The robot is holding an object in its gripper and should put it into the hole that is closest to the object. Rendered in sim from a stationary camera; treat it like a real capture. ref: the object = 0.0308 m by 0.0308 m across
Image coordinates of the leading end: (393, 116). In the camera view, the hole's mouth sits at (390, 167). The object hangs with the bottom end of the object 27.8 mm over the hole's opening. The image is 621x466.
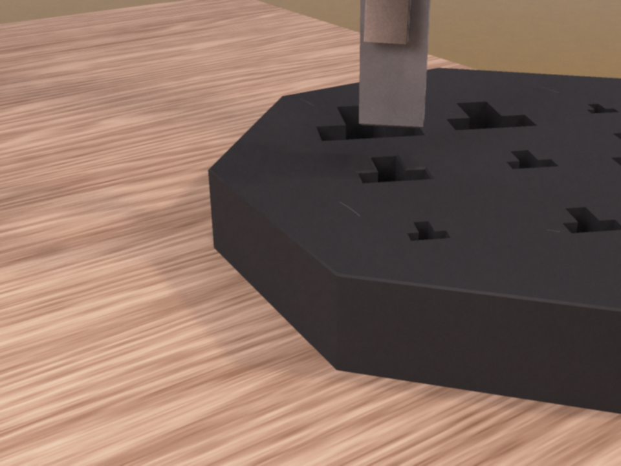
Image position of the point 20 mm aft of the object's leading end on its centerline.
(395, 77)

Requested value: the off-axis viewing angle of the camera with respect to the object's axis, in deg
69

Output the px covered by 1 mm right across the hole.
2.0

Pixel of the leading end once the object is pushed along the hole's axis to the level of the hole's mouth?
(391, 167)

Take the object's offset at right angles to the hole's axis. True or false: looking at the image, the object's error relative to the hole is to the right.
True

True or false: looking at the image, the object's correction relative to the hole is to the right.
False

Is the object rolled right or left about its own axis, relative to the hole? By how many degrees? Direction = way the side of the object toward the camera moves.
18° left

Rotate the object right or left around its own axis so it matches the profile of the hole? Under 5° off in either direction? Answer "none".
right

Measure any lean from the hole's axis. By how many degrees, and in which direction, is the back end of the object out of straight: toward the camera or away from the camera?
2°, toward the camera

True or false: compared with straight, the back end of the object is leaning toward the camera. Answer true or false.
true
